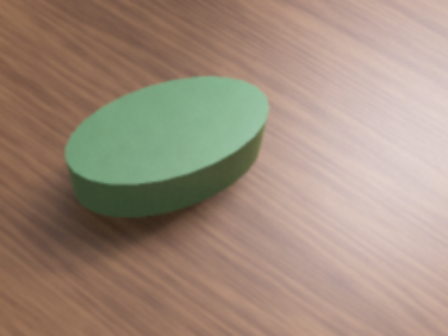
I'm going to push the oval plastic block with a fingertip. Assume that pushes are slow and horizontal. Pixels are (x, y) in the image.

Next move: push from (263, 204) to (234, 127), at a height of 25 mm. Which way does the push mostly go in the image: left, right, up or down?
up

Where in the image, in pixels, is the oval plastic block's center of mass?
(168, 147)

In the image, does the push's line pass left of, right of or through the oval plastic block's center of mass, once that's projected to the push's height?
Right of it

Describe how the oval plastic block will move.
It slides, and turns counterclockwise by about 20° (seen from above).
